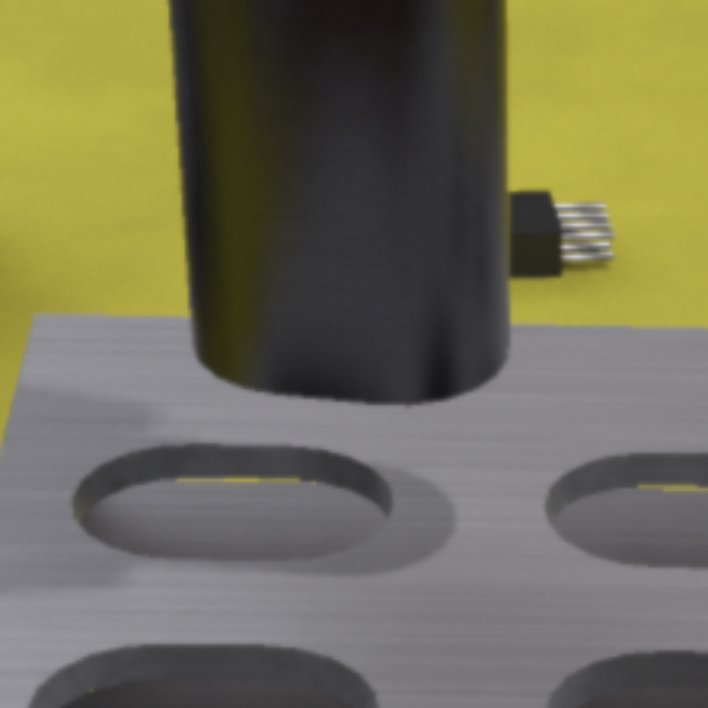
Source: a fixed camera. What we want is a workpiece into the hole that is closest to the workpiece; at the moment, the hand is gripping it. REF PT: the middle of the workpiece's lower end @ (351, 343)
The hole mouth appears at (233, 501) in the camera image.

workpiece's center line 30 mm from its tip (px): (342, 92)
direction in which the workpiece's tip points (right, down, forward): [-0.04, 0.79, 0.61]
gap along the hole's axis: 22.8 mm
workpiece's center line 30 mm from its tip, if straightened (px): (346, 87)
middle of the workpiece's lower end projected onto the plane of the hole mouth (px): (354, 522)
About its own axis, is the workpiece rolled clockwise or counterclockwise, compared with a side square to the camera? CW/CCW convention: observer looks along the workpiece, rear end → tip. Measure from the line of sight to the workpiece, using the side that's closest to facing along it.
clockwise
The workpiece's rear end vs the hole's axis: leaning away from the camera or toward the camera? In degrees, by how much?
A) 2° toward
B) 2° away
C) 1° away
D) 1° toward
A
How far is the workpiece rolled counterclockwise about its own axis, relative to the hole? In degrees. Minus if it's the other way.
-10
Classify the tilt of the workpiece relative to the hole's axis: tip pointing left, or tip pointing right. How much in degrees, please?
right, 1°
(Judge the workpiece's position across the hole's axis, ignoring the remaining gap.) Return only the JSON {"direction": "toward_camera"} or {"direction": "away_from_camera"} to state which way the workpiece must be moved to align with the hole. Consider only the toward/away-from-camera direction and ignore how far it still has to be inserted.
{"direction": "away_from_camera"}
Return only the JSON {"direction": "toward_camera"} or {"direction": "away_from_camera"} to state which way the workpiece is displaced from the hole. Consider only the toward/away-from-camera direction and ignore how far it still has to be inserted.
{"direction": "toward_camera"}
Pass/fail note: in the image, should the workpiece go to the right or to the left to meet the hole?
To the left
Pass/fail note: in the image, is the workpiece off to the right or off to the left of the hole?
Off to the right
